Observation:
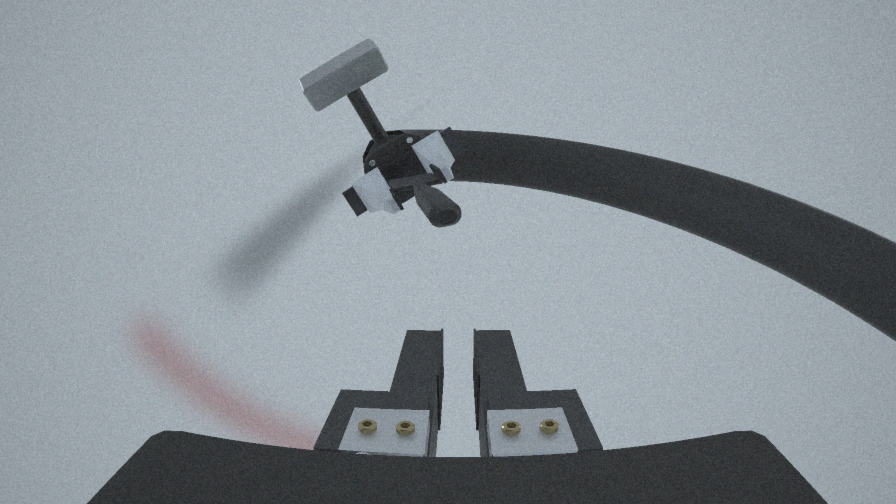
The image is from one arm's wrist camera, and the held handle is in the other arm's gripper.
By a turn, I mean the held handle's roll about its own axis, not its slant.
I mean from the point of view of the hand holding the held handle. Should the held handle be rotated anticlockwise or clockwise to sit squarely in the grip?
clockwise
